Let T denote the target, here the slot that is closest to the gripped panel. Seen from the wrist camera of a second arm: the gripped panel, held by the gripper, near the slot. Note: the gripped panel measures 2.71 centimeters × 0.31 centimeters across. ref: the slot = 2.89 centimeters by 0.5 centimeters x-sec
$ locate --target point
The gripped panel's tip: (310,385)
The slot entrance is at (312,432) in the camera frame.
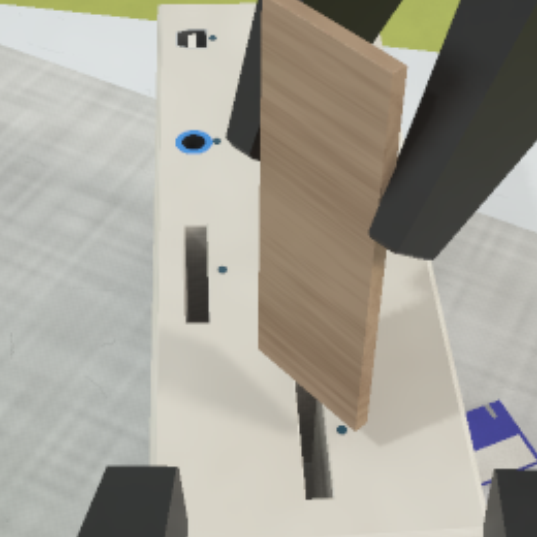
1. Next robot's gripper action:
Swing the gripped panel's upper end 2 degrees towards the camera, pivoting on its tip. Turn it 38 degrees clockwise, as seen from its upper end. Move the gripped panel 1.0 mm right and 5.4 mm towards the camera. Then slide it straight in.

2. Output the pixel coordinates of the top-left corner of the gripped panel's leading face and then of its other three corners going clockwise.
(257,349), (269,341), (366,423), (355,432)

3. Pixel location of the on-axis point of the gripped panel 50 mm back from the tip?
(322,184)

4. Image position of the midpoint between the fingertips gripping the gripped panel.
(324,201)

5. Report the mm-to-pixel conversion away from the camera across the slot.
4.3

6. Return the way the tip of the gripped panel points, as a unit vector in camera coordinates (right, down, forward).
[-0.05, 0.75, 0.66]

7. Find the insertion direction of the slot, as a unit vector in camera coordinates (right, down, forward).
[-0.06, 0.72, 0.69]

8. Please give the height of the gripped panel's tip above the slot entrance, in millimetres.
7.4 mm

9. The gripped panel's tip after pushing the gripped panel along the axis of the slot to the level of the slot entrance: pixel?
(309,408)
